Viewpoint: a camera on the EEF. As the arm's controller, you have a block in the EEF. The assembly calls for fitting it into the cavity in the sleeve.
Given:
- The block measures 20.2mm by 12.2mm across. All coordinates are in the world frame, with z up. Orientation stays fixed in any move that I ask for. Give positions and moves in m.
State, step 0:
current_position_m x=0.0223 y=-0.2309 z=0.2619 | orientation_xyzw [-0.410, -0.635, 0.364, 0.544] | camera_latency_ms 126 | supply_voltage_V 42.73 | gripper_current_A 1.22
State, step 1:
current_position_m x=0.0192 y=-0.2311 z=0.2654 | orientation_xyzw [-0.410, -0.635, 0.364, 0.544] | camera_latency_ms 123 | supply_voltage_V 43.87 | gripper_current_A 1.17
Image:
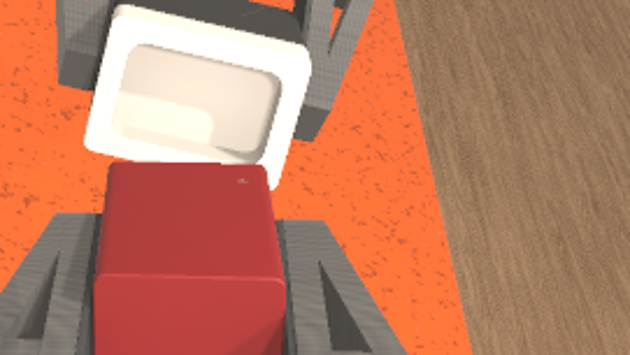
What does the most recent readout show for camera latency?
123 ms

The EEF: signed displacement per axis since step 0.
x=-0.0031 y=-0.0002 z=0.0035
